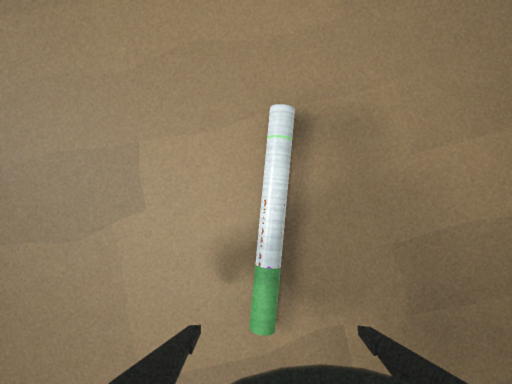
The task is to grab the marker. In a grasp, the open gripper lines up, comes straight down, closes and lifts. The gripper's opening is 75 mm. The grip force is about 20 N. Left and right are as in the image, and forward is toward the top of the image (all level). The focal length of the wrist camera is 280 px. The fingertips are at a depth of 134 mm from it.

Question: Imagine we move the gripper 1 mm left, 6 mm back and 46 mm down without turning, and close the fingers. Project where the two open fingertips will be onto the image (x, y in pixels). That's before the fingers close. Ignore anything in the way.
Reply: (213, 306) and (330, 307)

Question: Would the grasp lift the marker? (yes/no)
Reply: yes
